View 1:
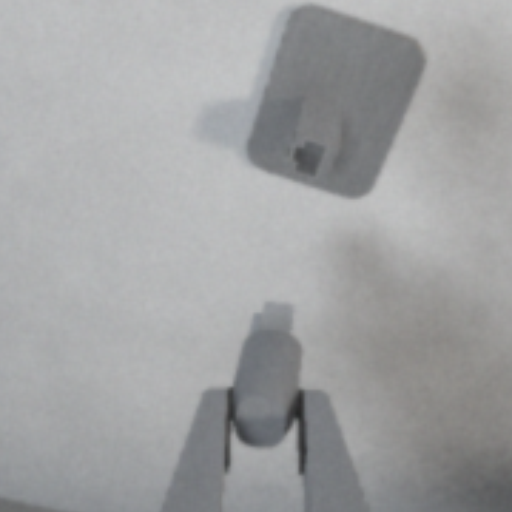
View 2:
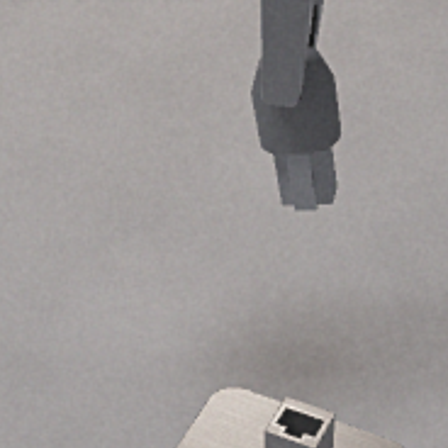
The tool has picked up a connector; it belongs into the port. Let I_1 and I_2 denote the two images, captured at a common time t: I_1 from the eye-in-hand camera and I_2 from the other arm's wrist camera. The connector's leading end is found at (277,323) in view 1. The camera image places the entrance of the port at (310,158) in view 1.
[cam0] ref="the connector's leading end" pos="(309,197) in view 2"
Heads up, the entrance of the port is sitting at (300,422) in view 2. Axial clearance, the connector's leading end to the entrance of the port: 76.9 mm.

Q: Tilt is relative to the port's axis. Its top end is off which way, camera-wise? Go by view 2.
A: Away from the camera.
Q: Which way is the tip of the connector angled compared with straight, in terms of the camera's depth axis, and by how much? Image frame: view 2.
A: Toward the camera, 3°
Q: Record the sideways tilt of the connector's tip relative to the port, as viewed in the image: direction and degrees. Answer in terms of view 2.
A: Right, 9°
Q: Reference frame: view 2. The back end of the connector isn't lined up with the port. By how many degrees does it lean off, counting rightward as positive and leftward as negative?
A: -9°
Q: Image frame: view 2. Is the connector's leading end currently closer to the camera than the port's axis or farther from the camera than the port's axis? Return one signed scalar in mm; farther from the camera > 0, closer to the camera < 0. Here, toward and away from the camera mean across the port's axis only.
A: -0.1
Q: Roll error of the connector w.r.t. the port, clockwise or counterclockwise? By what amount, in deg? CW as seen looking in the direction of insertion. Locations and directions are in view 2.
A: counterclockwise, 14 degrees
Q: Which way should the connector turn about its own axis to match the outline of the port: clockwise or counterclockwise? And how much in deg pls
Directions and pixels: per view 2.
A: clockwise, 14 degrees
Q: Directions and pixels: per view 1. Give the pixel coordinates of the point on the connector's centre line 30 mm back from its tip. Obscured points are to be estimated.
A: (263,409)
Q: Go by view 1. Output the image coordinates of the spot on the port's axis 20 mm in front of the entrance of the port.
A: (304,191)
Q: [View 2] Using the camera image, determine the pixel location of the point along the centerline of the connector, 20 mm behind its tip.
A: (297,119)
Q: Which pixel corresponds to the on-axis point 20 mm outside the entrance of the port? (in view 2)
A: (302,371)
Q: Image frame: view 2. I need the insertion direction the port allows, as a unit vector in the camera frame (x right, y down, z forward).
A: [0.06, 0.69, 0.72]
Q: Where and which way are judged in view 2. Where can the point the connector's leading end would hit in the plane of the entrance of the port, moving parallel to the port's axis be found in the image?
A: (300,422)
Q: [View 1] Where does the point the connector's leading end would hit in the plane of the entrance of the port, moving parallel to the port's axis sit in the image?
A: (310,158)
